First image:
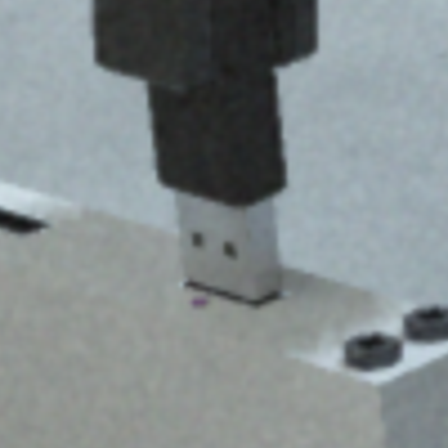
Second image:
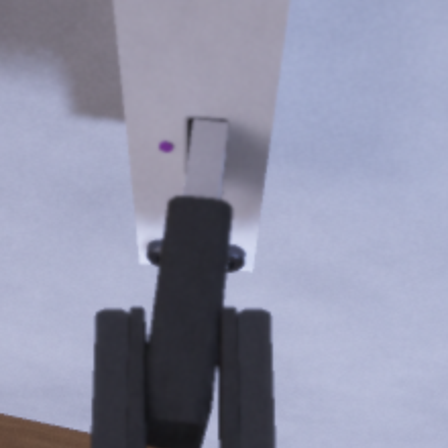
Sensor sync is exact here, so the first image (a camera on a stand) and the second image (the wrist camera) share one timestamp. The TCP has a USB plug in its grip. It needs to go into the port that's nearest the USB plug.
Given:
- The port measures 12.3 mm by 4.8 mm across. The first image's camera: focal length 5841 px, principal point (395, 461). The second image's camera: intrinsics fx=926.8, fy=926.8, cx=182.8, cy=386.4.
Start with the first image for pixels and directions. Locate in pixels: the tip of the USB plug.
(233, 284)
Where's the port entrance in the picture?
(233, 289)
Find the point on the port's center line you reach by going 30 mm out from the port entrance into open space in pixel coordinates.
(210, 38)
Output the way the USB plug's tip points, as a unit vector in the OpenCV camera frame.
[0.09, 0.91, 0.42]
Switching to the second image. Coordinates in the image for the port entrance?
(205, 148)
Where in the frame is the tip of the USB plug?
(209, 147)
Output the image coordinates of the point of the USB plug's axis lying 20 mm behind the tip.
(193, 283)
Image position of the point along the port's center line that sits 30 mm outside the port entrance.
(186, 357)
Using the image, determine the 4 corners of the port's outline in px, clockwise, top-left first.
(187, 117), (225, 120), (222, 175), (187, 173)
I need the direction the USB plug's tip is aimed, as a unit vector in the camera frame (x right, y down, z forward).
[0.11, -0.93, 0.34]
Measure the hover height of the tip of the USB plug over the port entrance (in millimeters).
0.2
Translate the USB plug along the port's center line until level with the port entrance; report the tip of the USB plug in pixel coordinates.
(210, 145)
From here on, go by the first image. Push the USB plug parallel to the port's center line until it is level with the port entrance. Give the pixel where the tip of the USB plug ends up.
(233, 286)
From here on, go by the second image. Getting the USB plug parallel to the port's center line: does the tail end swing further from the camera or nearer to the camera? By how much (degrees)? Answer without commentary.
0.4° nearer
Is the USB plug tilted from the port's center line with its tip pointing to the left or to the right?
Right
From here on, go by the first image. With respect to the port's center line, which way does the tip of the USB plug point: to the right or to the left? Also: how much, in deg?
1.0° right
